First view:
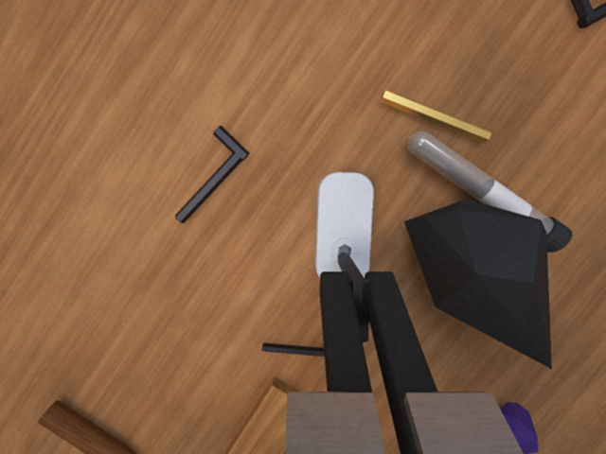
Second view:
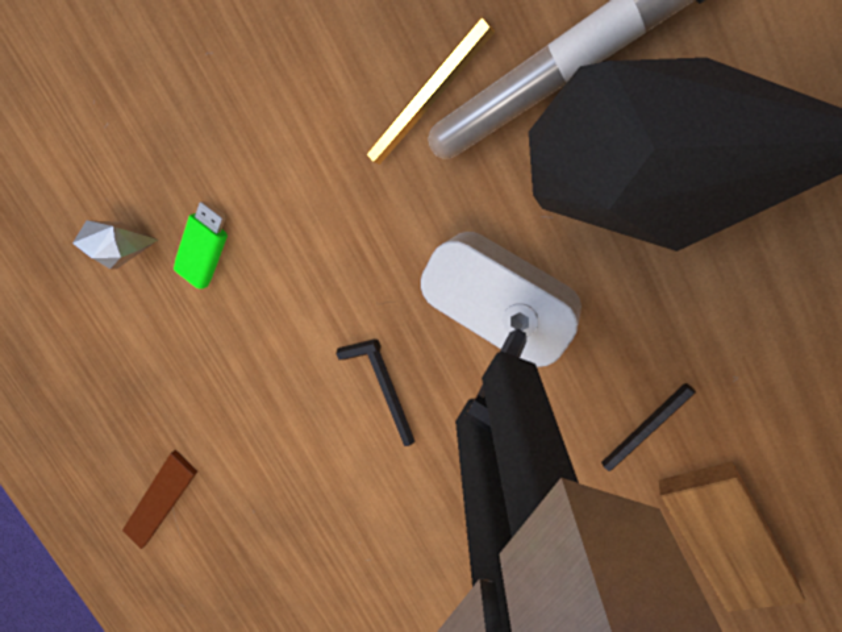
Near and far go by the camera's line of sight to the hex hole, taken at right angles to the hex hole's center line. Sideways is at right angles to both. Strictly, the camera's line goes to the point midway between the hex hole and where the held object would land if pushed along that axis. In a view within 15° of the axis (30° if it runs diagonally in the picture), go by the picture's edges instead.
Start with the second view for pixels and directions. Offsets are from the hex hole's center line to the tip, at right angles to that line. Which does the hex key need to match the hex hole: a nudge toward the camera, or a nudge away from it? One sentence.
It needs a nudge toward the camera.
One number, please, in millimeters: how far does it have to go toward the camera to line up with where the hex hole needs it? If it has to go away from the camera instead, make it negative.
+2 mm
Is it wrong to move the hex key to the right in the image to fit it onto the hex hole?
Yes
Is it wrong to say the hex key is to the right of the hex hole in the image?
No
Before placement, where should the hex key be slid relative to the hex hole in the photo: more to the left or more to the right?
It should be slid more to the left.
